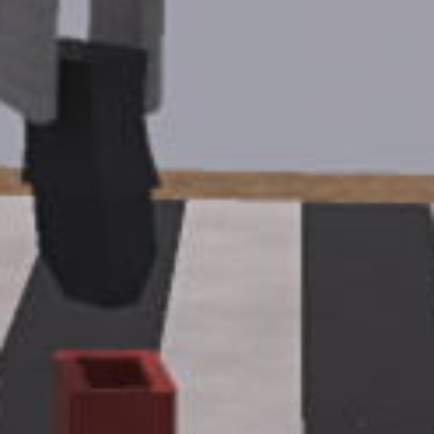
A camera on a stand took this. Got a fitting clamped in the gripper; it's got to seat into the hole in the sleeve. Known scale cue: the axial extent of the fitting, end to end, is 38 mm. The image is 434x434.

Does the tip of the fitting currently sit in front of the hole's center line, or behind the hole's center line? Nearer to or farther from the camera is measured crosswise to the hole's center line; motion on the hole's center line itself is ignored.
Behind

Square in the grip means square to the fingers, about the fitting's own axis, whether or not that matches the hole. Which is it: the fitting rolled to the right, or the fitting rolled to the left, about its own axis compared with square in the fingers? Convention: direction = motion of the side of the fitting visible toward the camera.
Right

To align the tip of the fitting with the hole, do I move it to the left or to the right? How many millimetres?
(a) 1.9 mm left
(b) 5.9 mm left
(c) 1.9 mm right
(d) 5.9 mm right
c

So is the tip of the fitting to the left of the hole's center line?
Yes

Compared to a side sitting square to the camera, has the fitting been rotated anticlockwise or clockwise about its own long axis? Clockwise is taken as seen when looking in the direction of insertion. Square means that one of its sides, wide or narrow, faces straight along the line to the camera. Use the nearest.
Anticlockwise

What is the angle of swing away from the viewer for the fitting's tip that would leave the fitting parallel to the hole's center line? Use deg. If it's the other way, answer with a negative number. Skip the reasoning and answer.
-2

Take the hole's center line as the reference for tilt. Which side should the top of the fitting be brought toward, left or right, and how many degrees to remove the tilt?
Right, 6°

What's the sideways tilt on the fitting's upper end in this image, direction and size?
Left, 6°

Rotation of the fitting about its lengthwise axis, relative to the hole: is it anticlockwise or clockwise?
Anticlockwise

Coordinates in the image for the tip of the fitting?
(101, 300)

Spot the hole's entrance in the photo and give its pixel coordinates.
(114, 371)

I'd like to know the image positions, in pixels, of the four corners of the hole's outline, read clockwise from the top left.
(78, 356), (136, 355), (152, 386), (92, 387)

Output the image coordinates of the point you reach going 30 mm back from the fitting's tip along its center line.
(82, 100)

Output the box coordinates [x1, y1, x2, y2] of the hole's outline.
[78, 355, 152, 387]

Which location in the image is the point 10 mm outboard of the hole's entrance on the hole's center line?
(115, 302)

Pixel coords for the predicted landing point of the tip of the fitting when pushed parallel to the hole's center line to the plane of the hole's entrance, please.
(101, 351)

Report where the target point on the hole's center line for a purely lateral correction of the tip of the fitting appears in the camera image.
(115, 319)

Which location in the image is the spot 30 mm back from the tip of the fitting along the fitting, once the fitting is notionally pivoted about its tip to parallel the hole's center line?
(103, 98)
